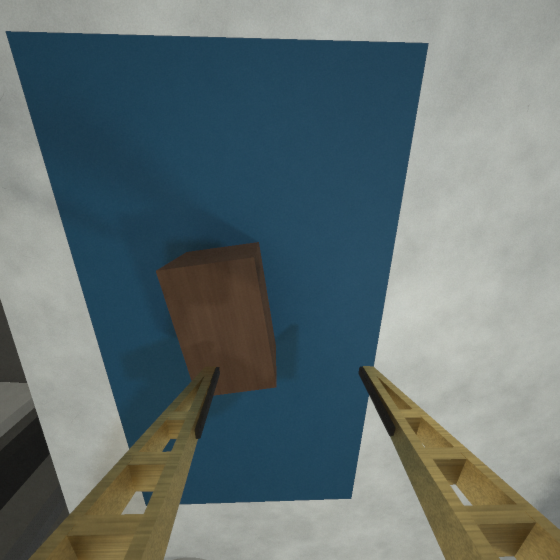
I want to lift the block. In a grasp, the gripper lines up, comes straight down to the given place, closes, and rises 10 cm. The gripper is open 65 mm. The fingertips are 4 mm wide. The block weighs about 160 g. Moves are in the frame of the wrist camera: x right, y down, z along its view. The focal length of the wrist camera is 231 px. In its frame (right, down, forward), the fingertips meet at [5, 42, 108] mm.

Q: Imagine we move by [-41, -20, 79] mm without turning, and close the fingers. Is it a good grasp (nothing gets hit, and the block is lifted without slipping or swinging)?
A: Yes.

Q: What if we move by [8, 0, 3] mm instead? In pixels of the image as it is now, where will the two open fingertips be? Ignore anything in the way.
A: [239, 367] and [373, 367]

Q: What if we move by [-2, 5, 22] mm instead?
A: [226, 363] and [341, 363]

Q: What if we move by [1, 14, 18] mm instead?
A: [231, 383] and [350, 383]

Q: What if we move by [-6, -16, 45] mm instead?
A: [229, 318] and [326, 318]

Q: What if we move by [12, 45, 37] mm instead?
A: [255, 418] and [358, 417]

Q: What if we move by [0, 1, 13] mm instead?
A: [226, 362] and [350, 362]

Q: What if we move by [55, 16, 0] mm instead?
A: [337, 404] and [473, 402]
